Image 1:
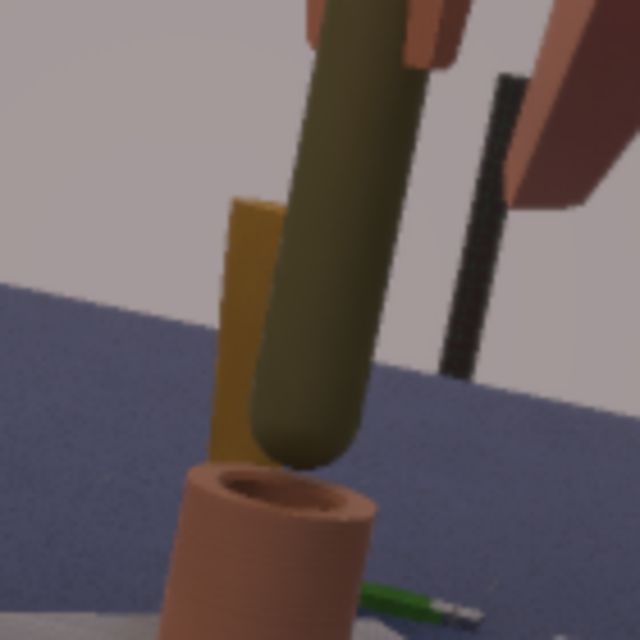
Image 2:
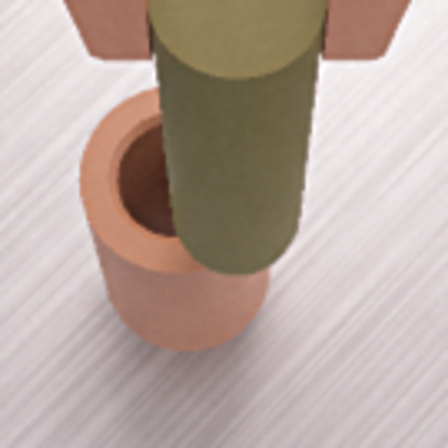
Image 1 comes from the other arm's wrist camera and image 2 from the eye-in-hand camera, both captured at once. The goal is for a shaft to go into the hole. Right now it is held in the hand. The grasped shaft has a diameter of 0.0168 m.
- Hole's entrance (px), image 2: [178, 176]
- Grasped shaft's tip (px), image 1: [294, 467]

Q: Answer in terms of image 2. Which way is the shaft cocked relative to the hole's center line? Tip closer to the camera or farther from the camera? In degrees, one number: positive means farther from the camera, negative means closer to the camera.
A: 0.0
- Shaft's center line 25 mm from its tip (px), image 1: [326, 303]

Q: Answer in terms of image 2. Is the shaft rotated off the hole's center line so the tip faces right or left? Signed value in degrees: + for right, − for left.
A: 0.0
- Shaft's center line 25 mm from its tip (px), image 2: [236, 166]

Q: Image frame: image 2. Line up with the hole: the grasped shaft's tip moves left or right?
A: Left

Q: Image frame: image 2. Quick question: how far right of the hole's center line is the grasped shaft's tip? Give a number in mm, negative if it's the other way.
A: 8

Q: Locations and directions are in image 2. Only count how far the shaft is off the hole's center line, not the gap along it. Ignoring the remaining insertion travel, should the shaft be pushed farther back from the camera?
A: Yes.

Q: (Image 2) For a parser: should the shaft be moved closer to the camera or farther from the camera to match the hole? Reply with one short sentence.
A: It should be moved farther from the camera.
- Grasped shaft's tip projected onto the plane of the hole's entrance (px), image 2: [236, 233]
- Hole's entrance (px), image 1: [282, 490]
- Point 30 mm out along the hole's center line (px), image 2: [169, 90]
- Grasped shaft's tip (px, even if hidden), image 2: [236, 230]
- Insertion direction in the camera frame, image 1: [-0.18, 0.97, 0.13]
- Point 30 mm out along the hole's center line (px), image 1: [322, 284]
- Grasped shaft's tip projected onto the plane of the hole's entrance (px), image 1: [292, 474]
